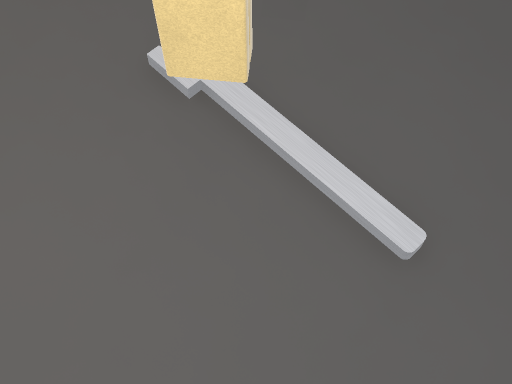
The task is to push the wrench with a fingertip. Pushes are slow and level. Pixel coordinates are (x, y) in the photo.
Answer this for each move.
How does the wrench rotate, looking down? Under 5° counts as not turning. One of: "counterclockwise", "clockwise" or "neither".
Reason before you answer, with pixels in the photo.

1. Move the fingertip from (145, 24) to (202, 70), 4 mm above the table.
Center of mass: (271, 127)
The line of the push goes through the center of mass.
That leaves almost no lever to turn it.
Answer: neither
